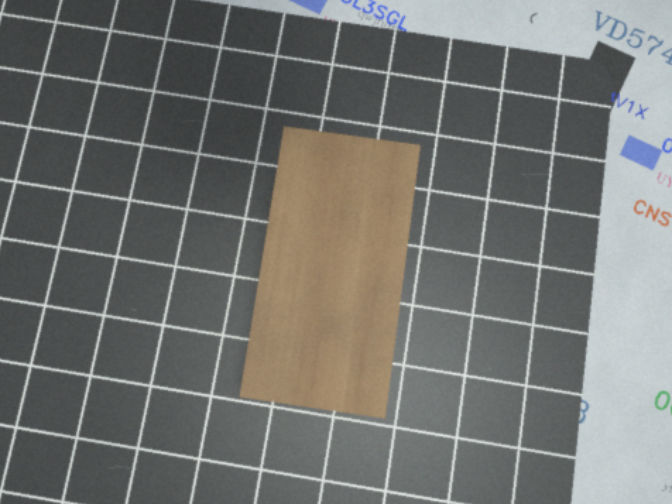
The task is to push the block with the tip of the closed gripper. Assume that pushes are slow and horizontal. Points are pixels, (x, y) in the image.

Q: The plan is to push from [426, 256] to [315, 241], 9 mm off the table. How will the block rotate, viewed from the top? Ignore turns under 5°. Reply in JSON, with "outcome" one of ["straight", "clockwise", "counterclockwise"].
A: {"outcome": "counterclockwise"}
